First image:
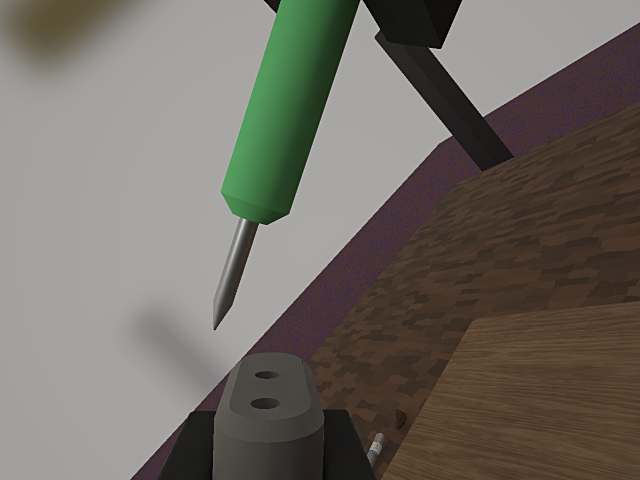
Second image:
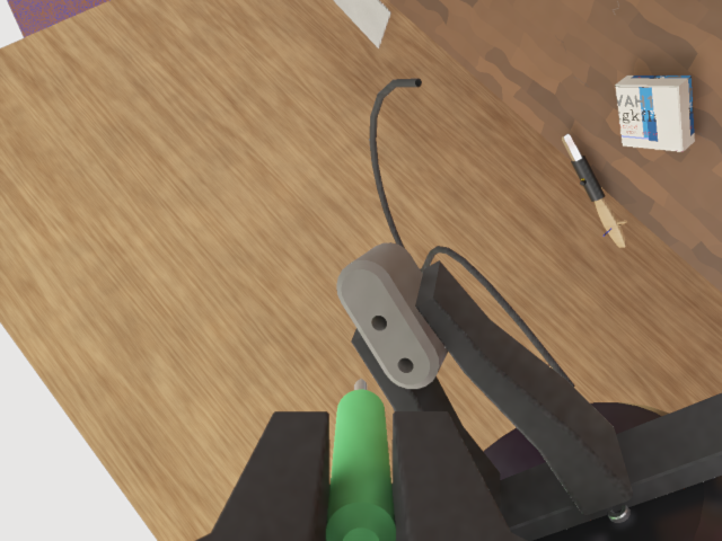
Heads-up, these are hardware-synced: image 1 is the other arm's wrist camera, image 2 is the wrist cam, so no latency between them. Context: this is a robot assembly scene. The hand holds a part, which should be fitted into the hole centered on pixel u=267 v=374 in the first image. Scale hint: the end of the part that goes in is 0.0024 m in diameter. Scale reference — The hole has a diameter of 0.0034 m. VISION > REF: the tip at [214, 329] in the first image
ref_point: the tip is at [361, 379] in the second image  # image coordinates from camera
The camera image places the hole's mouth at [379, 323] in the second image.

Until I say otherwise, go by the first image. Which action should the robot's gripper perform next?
Tilt the part's tail end 16 deg to the left and 8 deg further from the camera, pivoting on its tip. Move the part 7 mm to the right and 7 mm further from the camera. Then push it straight in.
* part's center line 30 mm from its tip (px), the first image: [292, 87]
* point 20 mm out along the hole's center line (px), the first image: [271, 231]
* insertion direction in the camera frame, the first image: [-0.03, 1.00, 0.00]
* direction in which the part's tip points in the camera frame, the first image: [-0.32, 0.94, 0.09]
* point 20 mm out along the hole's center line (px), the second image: [348, 357]
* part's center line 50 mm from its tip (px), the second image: [361, 527]
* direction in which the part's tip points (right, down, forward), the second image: [0.00, -0.18, 0.98]
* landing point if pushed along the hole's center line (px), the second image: [372, 364]
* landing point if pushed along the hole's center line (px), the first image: [212, 393]
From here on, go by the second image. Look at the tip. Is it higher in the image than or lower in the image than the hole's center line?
lower
